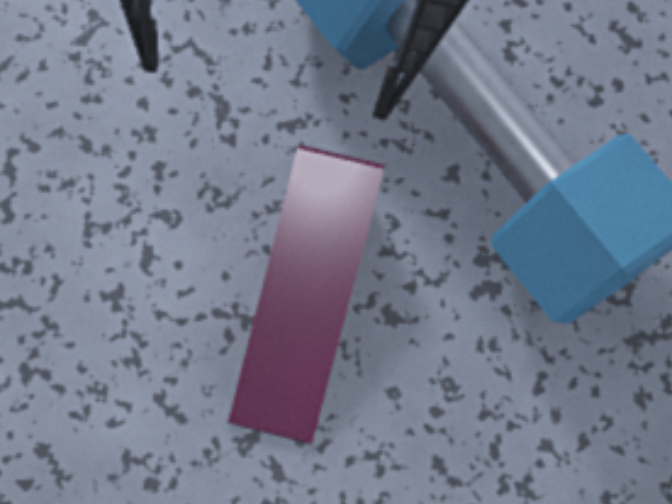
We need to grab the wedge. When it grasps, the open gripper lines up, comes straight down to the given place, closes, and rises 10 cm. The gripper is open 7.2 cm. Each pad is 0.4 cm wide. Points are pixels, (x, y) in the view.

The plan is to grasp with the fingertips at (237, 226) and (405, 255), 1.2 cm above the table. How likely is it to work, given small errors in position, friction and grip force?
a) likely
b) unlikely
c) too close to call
a
